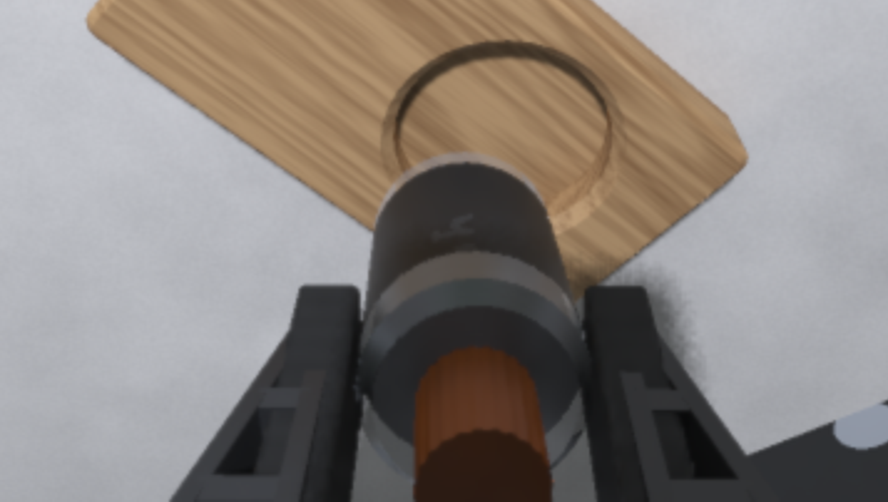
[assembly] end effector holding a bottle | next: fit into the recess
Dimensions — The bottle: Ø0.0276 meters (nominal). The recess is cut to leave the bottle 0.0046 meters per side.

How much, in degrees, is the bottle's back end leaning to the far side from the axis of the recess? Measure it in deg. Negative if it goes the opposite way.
-13
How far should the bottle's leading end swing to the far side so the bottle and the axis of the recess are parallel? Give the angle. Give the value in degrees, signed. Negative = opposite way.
-13
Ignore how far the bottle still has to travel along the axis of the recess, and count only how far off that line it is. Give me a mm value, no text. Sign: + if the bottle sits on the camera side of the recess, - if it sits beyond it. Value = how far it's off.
-7.5
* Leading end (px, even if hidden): (461, 229)
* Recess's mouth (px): (503, 148)
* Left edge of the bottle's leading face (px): (387, 233)
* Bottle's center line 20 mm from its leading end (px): (468, 308)
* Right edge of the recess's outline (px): (614, 145)
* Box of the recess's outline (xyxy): [392, 51, 613, 235]
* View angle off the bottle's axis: 29°
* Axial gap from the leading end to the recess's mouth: 10.4 mm
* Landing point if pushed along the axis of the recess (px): (462, 185)
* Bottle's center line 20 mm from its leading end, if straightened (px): (461, 337)
